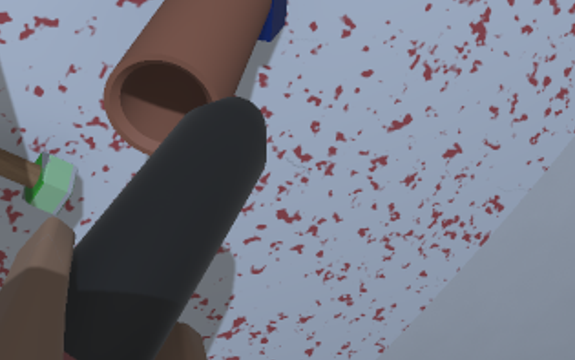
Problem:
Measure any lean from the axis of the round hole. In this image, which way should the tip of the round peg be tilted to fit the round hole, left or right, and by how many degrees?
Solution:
Left, 7 degrees

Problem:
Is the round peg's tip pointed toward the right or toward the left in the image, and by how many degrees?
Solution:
Toward the right, 7°

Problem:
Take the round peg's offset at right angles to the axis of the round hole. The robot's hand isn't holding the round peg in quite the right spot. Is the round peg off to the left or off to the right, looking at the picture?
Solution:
It's off to the right.

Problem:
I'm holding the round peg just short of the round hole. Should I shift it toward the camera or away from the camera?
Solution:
I should shift it away from the camera.

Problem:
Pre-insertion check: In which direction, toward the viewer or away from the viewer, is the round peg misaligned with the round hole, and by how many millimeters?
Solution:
Toward the viewer, 6 mm

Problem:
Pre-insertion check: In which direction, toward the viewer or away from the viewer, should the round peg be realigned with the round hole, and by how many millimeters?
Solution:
Away from the viewer, 6 mm

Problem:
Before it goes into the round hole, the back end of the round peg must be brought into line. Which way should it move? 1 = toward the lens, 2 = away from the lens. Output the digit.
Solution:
2

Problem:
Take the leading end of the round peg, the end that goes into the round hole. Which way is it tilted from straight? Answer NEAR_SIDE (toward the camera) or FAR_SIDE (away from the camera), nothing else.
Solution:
FAR_SIDE
